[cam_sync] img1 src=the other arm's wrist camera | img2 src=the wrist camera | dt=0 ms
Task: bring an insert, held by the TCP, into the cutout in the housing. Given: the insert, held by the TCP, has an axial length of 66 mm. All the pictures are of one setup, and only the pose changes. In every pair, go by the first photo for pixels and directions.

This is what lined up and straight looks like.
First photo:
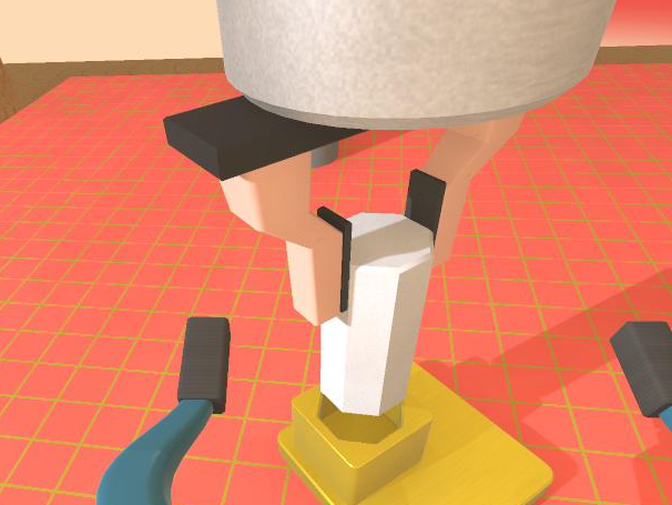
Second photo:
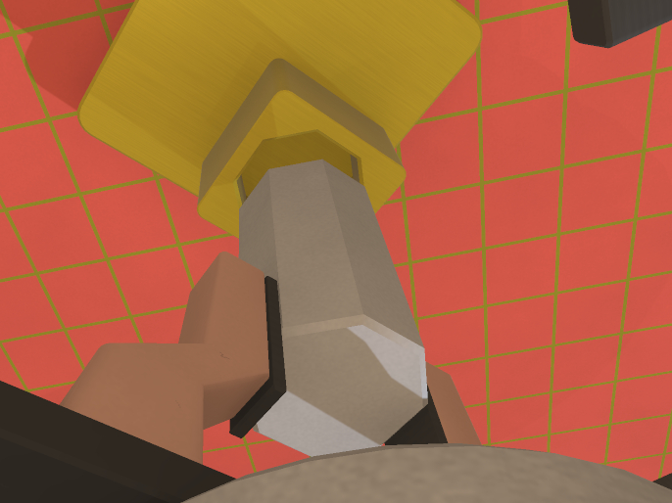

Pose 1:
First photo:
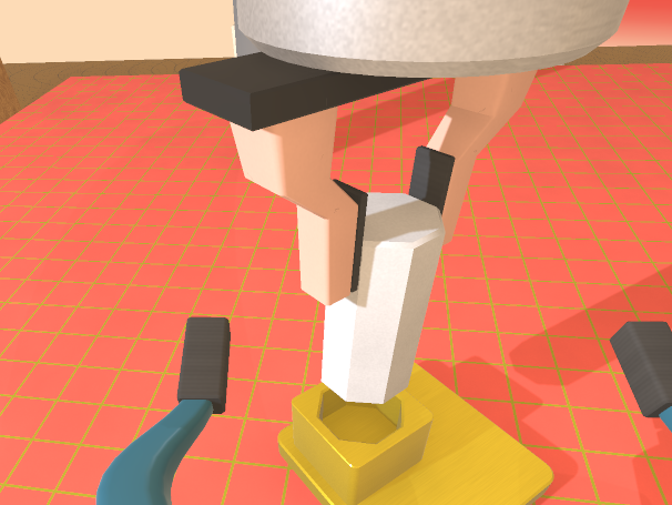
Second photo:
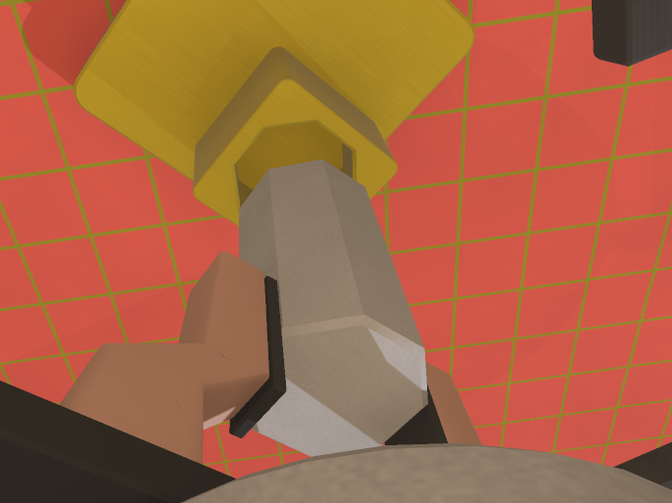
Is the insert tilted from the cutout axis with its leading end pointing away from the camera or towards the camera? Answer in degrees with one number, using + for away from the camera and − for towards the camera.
-2
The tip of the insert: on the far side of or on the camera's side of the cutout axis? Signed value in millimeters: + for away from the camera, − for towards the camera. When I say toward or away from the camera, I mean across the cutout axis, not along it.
0
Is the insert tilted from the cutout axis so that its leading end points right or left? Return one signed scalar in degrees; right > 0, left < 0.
-2

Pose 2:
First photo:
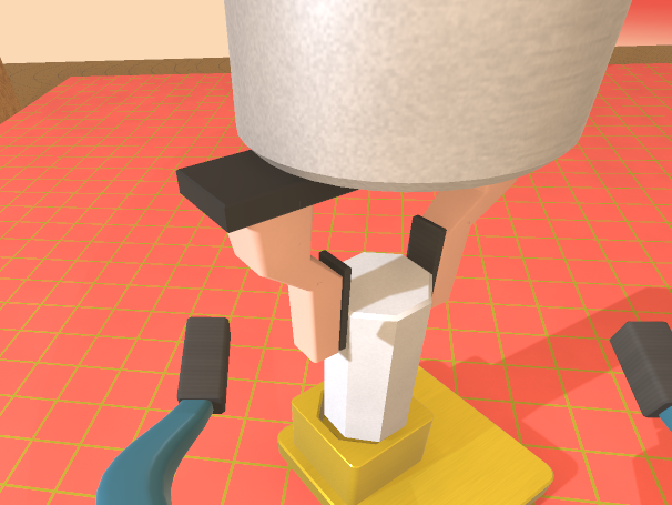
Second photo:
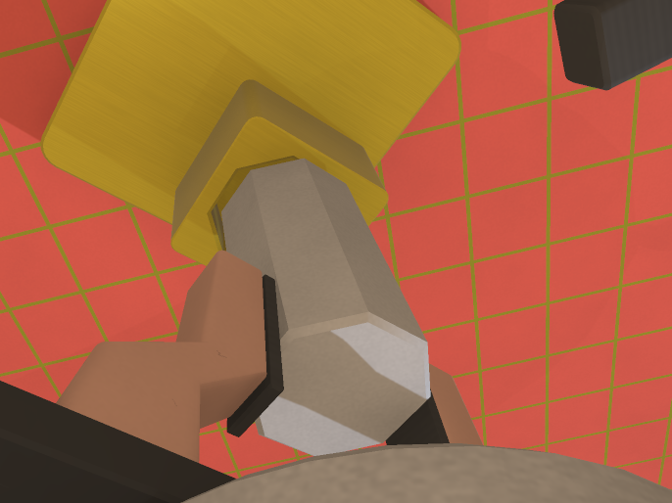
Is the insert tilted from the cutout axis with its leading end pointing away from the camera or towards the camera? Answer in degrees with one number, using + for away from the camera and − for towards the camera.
3
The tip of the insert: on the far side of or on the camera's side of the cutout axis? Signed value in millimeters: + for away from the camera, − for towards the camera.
-2
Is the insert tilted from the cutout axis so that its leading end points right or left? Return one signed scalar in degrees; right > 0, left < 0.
1

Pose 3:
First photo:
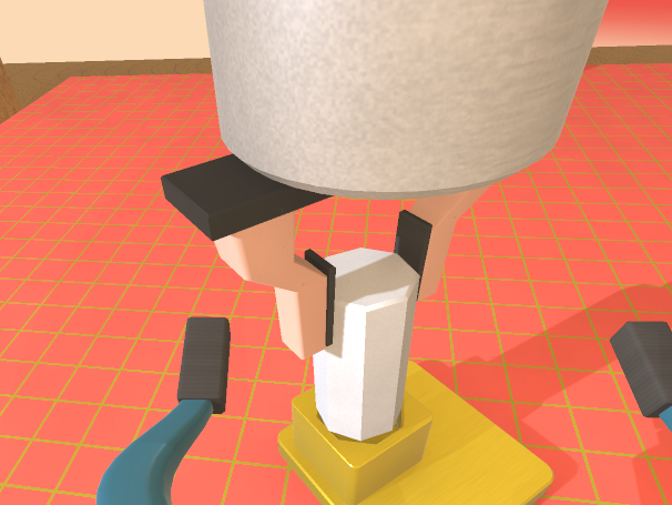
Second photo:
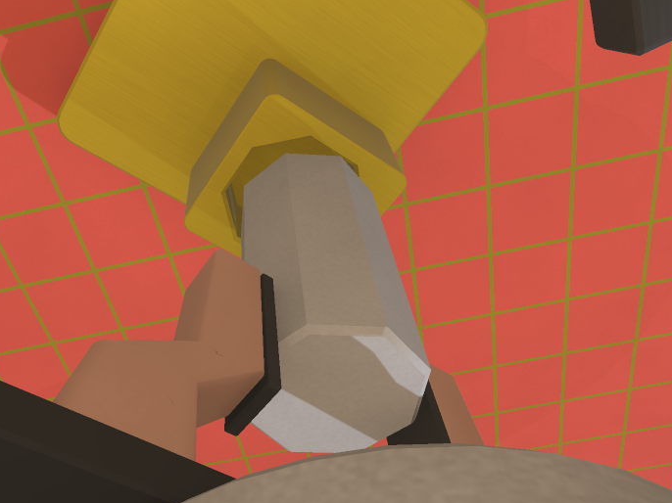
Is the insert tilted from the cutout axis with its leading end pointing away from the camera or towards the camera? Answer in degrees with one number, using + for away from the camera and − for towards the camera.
-1
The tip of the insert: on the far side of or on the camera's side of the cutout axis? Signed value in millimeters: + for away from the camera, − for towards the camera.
-3
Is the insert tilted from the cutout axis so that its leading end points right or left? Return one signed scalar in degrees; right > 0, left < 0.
2
